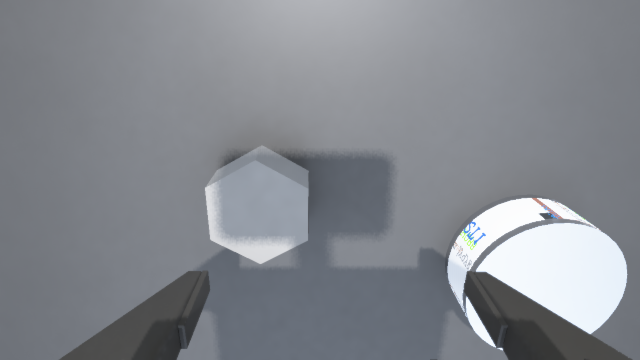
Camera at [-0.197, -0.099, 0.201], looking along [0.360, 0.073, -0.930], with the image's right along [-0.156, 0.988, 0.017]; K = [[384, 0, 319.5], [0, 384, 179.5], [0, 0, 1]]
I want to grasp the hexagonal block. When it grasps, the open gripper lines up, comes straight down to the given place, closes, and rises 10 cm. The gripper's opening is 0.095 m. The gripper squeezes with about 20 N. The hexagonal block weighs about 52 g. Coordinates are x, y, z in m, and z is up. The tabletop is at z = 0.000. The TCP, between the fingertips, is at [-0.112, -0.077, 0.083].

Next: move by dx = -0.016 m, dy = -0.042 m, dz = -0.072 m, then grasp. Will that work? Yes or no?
No

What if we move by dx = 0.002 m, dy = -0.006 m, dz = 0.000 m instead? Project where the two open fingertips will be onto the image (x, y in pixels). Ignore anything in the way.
[193, 282] and [448, 283]

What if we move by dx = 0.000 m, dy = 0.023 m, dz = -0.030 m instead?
[277, 244] and [488, 245]
